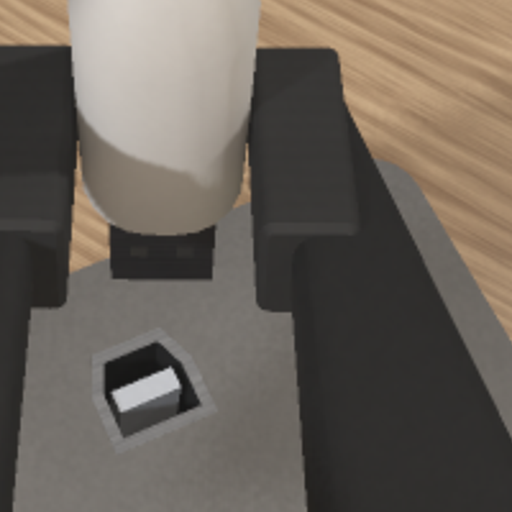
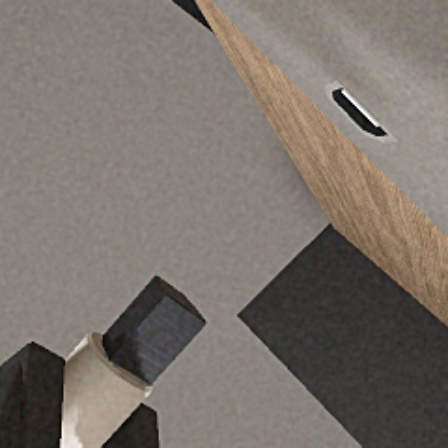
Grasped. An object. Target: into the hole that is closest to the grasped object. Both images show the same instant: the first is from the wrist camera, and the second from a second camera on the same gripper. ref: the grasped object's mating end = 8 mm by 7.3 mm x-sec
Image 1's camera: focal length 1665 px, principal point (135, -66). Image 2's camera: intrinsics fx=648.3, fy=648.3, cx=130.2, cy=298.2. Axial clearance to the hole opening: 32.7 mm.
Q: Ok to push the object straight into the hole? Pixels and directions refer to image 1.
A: Not yet. Tilt the object's rear end 2.4 degrees to the right, pivoting on its leading end. Roll it 24.9 degrees anticlockwise, as seen from its rear end. Then slide it straight in.
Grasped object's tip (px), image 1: (162, 238)
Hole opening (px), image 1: (146, 386)
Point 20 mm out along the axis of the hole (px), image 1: (155, 303)
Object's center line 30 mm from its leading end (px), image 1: (163, 48)
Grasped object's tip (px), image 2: (178, 295)
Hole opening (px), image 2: (356, 113)
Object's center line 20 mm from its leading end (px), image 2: (87, 399)
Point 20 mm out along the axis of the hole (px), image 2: (244, 228)
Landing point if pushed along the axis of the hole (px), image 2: (356, 113)
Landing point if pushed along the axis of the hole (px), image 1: (146, 385)
